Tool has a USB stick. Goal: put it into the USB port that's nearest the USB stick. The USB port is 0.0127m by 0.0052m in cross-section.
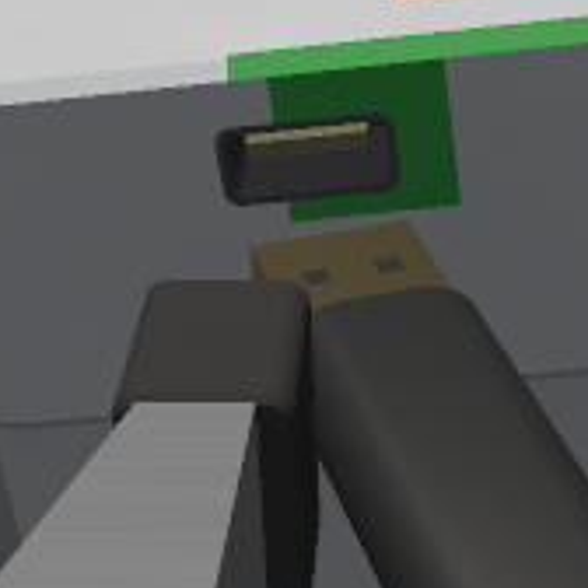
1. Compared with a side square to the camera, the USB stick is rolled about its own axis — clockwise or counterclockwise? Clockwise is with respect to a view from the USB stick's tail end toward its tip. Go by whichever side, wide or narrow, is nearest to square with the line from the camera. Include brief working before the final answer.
Across its tip, its midline runs from (250, 271) to (408, 244)
Square to the camera, that would run from (259, 298) to (402, 217)
So it's rolled about 24° clockwise
Answer: Clockwise

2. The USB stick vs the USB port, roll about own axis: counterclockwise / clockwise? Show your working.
Across its tip, its midline runs from (250, 271) to (408, 244)
Matched to the USB port, that would run from (251, 278) to (408, 236)
So it's rolled about 6° clockwise
Answer: Clockwise

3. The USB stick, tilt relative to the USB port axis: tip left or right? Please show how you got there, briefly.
Tip at (330, 257)
30 mm back along its center line: (468, 500)
If it were straight, that would be at (302, 477)
The difference has a component of 169.1 px right
At about 16.4 px/mm, that's 169.1 / 16.4 = 10.3 mm
Its tail end leans asin(10.3 / 30) = 20° that way, so its tip points left
Answer: Left

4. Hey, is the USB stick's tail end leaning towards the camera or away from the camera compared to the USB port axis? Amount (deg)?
2° away

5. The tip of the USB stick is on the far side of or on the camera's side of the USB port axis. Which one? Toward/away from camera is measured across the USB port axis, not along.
Far side

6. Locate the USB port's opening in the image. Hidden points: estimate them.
(308, 159)

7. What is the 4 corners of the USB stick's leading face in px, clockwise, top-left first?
(249, 244), (408, 218), (408, 270), (252, 297)

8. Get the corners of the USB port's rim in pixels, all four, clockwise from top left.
(222, 137), (383, 120), (392, 182), (234, 198)

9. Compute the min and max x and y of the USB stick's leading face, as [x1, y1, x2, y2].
[249, 218, 408, 297]

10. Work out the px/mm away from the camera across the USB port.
11.8

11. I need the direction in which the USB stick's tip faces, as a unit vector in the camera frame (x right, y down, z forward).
[-0.33, -0.58, 0.75]

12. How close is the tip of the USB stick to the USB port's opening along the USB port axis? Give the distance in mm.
14.2 mm

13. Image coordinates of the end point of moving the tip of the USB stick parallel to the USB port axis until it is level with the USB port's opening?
(340, 178)
